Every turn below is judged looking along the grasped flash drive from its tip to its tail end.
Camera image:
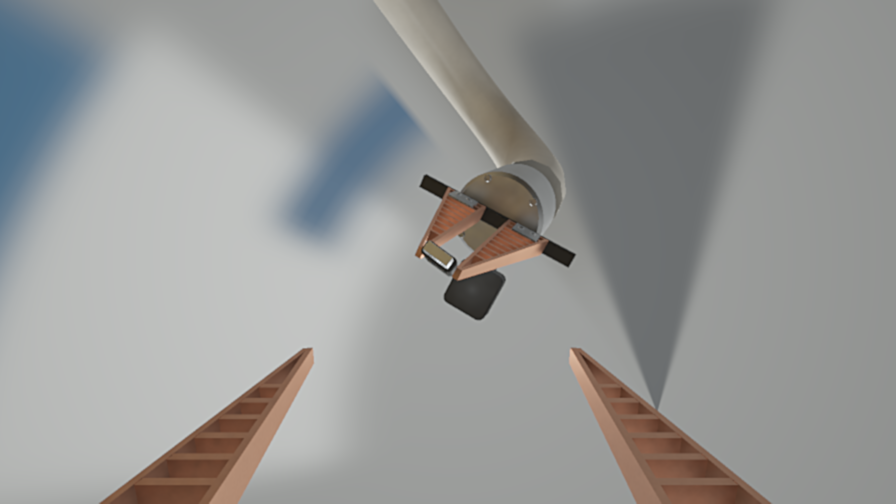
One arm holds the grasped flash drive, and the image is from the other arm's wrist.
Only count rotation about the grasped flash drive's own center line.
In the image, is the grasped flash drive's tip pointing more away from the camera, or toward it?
toward
